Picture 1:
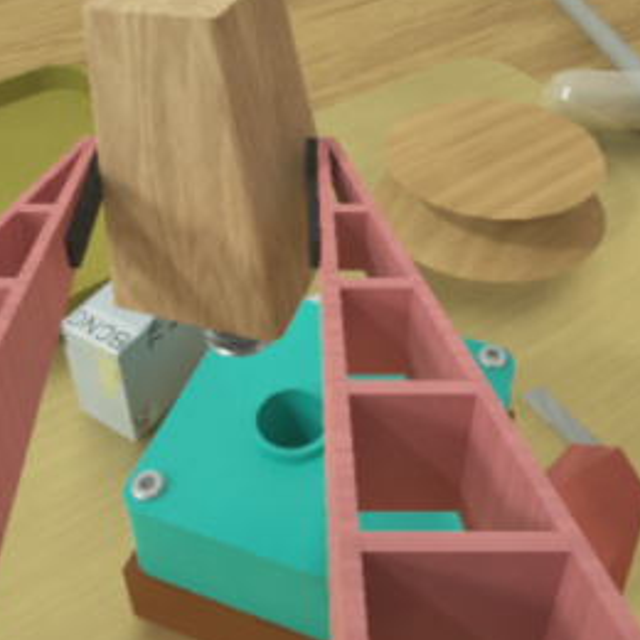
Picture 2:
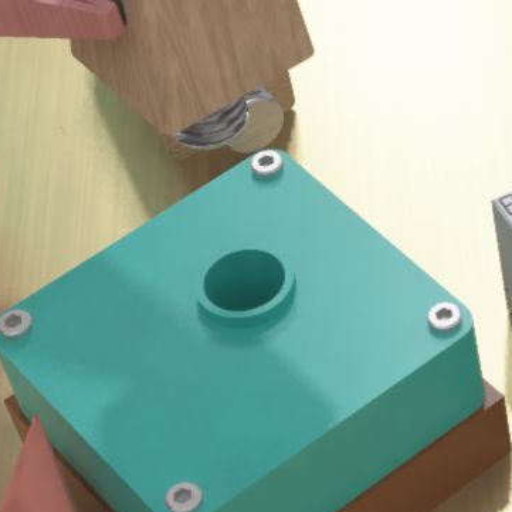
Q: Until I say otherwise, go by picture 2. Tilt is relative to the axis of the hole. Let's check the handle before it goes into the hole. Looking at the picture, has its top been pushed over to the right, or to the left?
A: Right
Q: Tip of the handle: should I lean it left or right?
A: Right.
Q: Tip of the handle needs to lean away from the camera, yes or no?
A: Yes
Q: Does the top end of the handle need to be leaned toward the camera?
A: Yes
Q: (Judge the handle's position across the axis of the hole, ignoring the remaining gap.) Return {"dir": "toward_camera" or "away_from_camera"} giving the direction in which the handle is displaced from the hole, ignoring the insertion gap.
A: {"dir": "away_from_camera"}
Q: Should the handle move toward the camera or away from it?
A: toward
